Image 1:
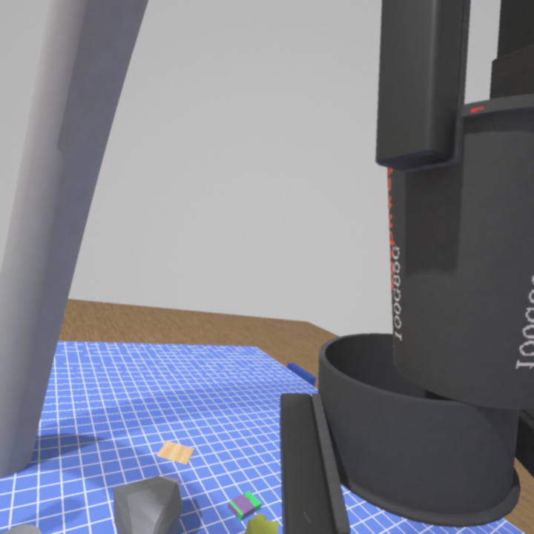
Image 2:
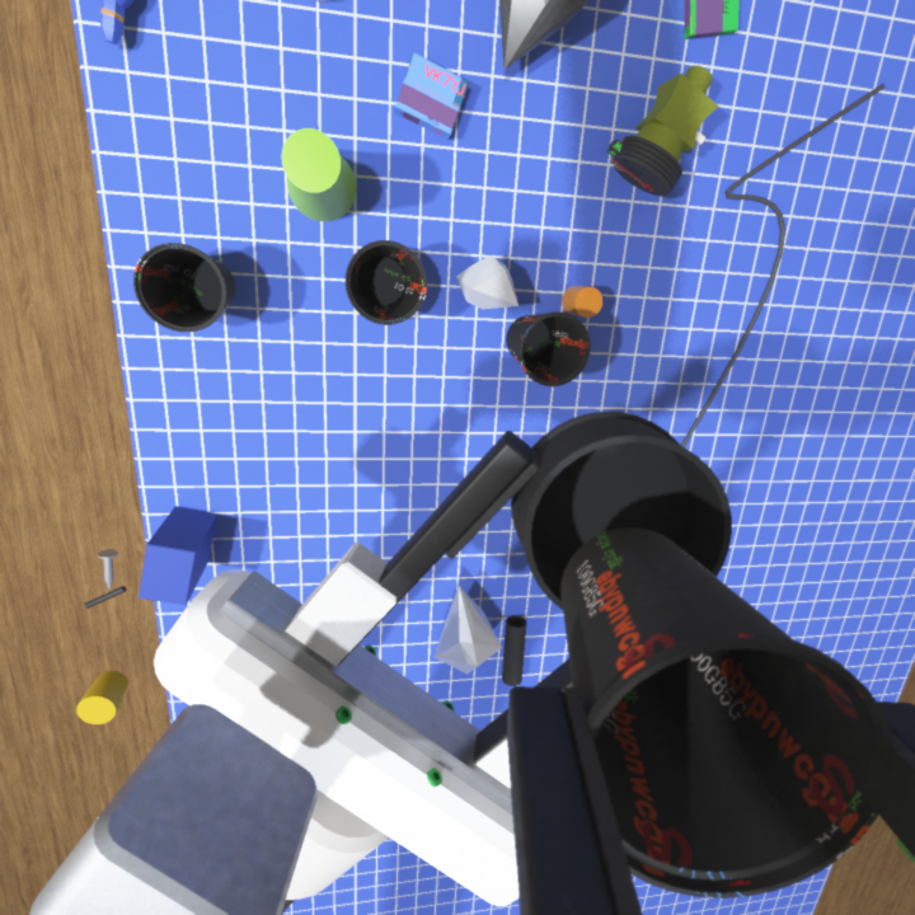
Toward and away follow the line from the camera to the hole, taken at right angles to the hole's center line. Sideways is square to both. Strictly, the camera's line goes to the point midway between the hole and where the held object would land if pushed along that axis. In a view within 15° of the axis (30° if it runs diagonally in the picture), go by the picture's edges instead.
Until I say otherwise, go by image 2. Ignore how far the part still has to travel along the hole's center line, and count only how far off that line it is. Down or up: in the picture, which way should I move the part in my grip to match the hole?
up
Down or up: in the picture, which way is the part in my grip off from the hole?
down
